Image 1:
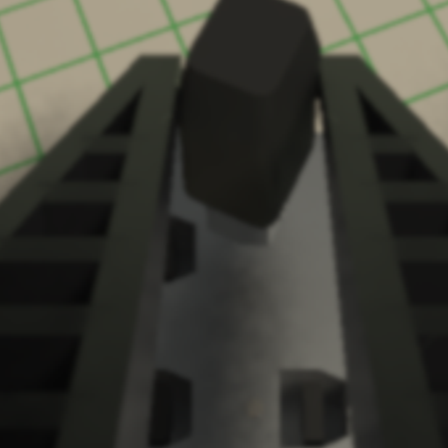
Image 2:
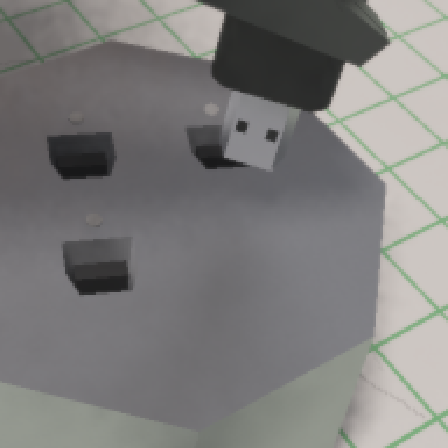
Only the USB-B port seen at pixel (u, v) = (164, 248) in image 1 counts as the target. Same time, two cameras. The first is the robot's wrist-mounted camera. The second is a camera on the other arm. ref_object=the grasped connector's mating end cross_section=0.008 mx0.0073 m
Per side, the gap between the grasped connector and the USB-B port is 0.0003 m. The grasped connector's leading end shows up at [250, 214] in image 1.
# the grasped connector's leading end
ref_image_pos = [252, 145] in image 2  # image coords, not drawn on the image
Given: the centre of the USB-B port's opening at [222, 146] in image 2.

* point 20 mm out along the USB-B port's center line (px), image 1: [155, 182]
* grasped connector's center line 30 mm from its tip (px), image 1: [249, 78]
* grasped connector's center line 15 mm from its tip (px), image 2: [281, 50]
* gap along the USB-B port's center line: 11.1 mm
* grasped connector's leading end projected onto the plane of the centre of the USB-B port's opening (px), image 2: [239, 206]
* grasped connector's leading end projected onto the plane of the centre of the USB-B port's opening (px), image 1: [250, 249]

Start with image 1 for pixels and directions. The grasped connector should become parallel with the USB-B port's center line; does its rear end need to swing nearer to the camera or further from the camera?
nearer

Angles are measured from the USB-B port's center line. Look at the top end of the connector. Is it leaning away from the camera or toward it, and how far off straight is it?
Away from the camera, 4 degrees

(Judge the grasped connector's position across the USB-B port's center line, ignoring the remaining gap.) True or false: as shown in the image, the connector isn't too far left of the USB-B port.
True

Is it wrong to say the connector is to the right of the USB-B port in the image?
No

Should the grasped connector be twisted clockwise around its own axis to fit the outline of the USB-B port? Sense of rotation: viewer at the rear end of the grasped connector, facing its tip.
no

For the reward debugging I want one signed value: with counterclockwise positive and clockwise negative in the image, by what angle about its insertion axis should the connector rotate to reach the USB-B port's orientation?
25°

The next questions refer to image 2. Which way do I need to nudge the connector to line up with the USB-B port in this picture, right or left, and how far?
Left, 3.7 mm
